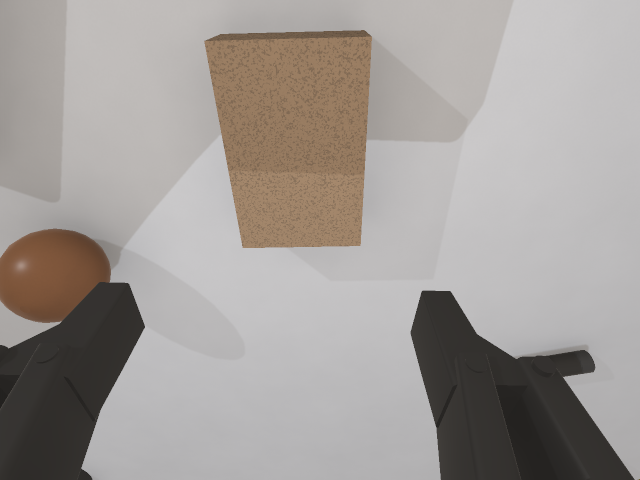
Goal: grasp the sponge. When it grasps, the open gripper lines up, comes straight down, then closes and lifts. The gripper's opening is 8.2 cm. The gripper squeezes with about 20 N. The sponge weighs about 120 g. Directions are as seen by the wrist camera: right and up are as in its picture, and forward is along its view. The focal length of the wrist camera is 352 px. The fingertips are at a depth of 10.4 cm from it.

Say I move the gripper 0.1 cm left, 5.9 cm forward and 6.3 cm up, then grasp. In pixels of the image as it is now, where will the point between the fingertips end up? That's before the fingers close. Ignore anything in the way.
(291, 148)

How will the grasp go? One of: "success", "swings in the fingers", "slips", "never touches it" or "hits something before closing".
success

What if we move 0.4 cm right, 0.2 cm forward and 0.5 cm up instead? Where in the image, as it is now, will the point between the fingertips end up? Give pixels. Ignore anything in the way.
(292, 291)

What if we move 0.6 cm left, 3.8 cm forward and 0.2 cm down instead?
(272, 296)

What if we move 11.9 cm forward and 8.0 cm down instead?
(300, 399)

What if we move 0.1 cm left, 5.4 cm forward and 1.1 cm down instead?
(290, 310)
